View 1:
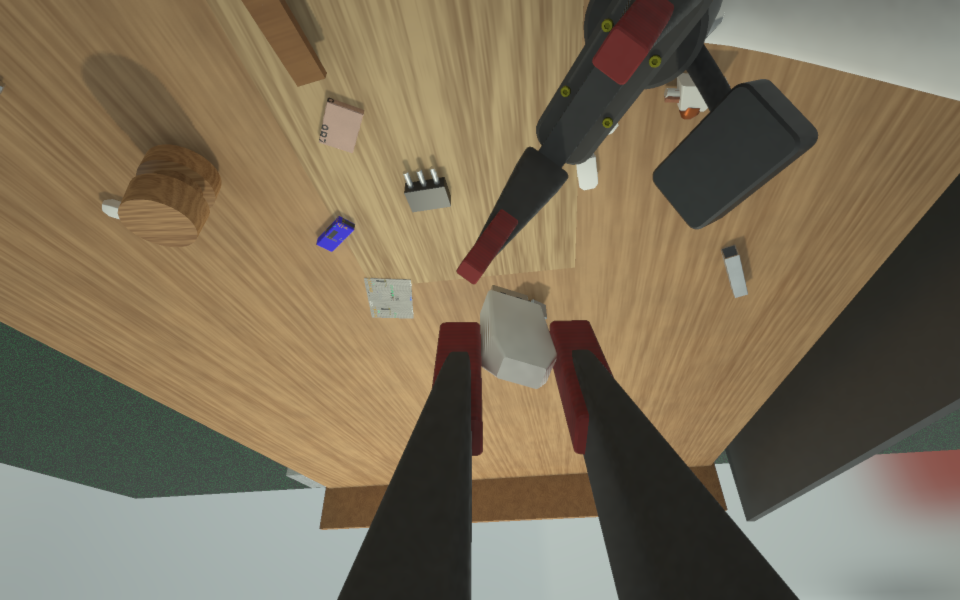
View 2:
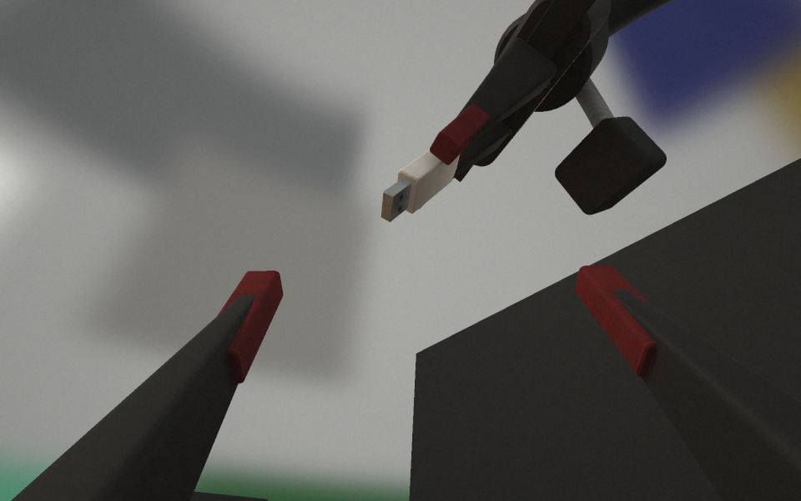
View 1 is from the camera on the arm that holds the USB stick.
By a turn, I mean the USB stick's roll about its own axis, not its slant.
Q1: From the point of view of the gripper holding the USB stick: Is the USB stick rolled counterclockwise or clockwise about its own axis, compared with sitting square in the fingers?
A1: clockwise
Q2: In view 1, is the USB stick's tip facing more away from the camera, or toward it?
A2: away
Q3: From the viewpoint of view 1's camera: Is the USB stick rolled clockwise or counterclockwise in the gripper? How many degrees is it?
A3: 19° clockwise
